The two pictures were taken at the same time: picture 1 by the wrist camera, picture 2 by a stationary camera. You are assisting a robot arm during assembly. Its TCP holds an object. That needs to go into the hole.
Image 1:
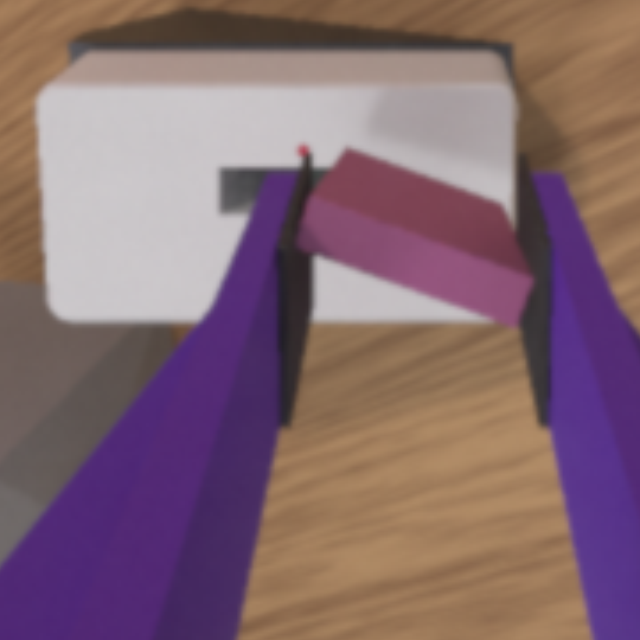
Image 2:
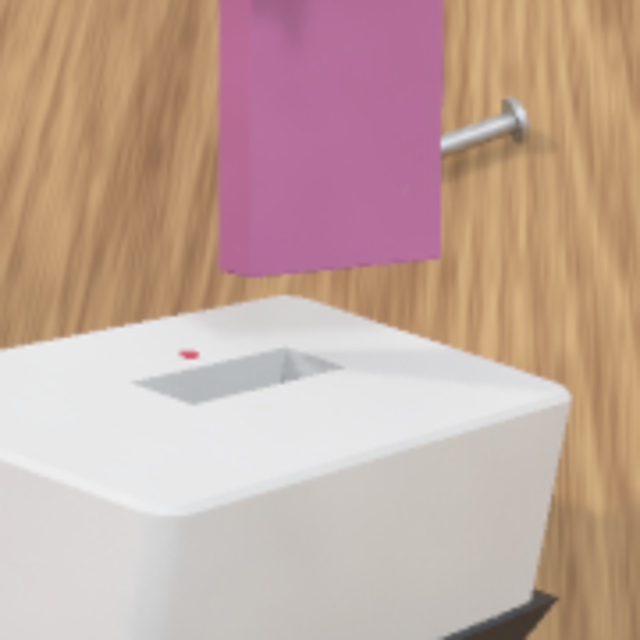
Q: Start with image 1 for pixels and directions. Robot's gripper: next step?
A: Tilt the object's rear end 2° to the right and 11° further from the camera, pivoting on its tip. Twist it 20° anticlockwise, as seen from its rear end. Move the object 17 mm to the left and 5 mm further from the camera. Then guide it straight in.

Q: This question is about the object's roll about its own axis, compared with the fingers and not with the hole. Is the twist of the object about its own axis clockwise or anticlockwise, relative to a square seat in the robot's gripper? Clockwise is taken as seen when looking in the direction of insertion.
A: Clockwise
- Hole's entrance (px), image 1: (304, 191)
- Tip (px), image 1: (418, 192)
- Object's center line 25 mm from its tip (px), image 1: (416, 216)
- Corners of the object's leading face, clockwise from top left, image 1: (346, 146), (502, 202), (489, 238), (333, 181)
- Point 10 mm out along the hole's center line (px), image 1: (298, 212)
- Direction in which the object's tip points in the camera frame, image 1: [0.01, 0.01, 1.00]
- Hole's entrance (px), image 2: (241, 374)
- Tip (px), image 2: (332, 265)
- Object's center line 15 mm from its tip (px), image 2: (332, 125)
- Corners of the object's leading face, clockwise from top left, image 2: (219, 271), (408, 253), (440, 259), (250, 278)
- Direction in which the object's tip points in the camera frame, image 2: [-0.03, 0.99, 0.16]
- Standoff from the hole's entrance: 9 mm
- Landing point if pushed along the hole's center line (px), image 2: (318, 344)
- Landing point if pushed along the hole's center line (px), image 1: (417, 174)
